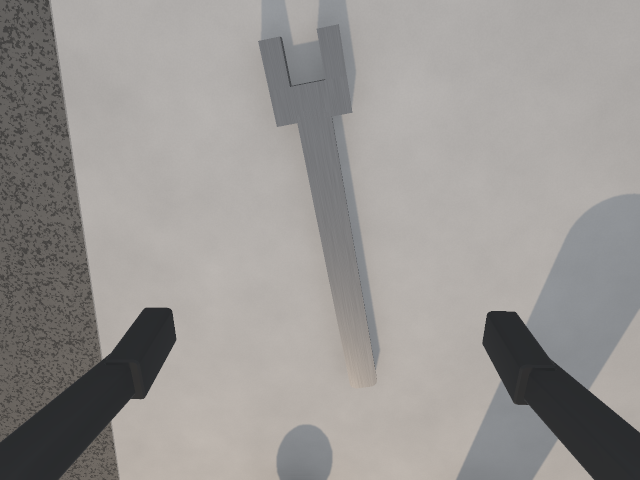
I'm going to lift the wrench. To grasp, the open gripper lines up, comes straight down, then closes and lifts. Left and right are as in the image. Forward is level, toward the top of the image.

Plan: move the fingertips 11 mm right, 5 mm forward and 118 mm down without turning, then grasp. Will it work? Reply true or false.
true

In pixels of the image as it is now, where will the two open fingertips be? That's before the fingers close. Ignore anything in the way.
(262, 197) and (436, 198)

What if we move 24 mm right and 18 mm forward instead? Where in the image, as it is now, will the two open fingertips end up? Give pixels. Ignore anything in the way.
(249, 272) and (577, 275)

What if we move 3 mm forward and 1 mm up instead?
(172, 317) and (486, 320)

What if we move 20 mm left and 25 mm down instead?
(142, 286) and (406, 288)

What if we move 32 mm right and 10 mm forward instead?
(275, 298) and (596, 301)
